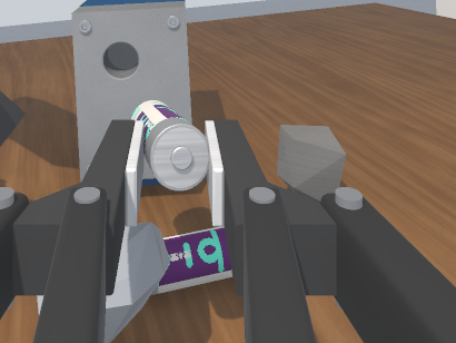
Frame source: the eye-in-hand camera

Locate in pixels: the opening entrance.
[120, 60]
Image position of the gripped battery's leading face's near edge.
[156, 100]
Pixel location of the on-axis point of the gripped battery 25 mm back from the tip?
[164, 137]
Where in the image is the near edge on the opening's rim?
[125, 43]
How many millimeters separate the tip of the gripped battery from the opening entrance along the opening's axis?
43.9 mm
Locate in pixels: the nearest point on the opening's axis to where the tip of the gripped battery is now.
[106, 97]
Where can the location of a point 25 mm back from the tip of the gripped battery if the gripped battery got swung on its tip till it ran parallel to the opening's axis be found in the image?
[148, 159]
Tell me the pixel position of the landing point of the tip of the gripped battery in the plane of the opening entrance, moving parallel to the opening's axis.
[157, 81]
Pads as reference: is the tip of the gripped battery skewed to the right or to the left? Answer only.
left
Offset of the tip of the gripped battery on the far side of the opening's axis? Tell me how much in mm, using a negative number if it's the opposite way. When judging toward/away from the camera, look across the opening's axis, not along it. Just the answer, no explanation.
+4.5
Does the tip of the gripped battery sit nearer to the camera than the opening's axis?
no
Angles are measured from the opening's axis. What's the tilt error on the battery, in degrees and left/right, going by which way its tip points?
7° left
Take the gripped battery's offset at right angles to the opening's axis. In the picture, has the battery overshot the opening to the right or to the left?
It has overshot to the right.
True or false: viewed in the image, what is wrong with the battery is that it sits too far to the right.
True
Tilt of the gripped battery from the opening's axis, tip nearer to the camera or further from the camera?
further
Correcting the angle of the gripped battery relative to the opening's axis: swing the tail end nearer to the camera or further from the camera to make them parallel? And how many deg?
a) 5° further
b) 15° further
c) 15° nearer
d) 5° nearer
b
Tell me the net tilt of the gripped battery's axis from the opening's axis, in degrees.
16
